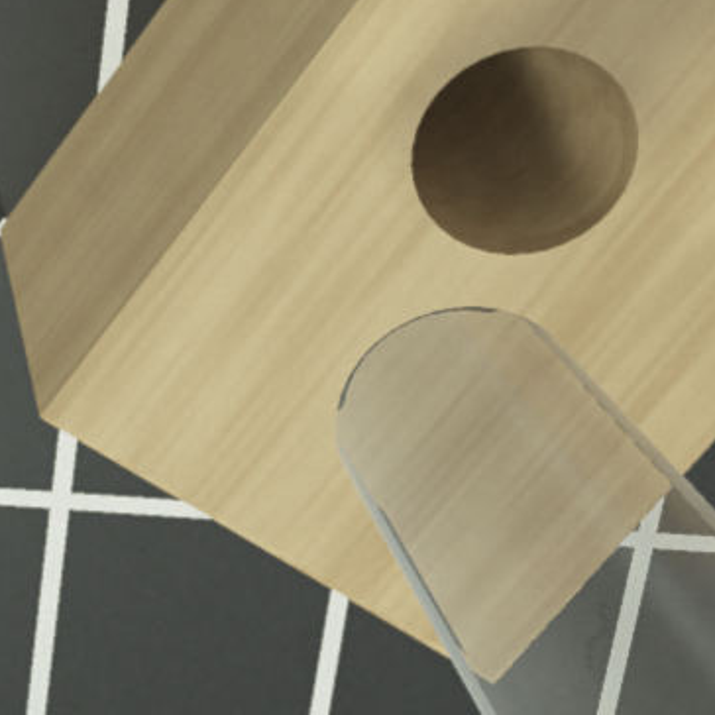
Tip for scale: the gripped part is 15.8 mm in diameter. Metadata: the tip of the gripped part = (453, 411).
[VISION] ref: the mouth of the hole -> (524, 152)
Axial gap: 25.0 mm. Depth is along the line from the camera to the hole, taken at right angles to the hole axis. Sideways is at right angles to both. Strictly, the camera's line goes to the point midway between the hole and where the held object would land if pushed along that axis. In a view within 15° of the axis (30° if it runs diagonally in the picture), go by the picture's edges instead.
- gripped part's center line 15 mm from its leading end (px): (557, 553)
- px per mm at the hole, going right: 13.2
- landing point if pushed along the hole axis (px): (337, 242)
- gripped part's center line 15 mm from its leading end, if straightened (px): (554, 556)

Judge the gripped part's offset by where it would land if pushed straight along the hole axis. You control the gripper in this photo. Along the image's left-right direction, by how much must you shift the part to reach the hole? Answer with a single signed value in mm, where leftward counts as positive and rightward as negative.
-15.5 mm

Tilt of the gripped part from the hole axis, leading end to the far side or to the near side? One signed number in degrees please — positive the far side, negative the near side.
0
